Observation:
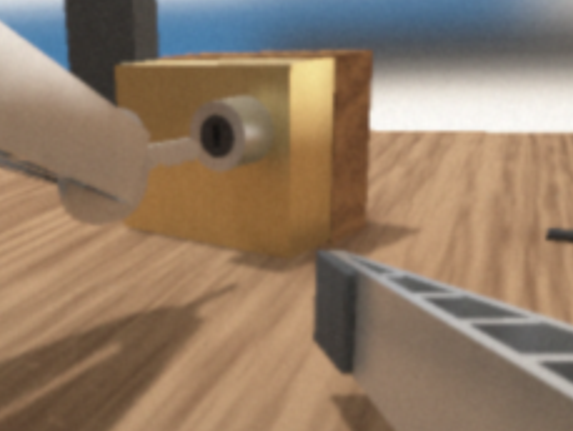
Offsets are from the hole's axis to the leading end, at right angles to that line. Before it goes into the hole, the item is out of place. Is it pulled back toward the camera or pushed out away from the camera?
Pulled back
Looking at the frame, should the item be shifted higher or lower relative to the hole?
Higher
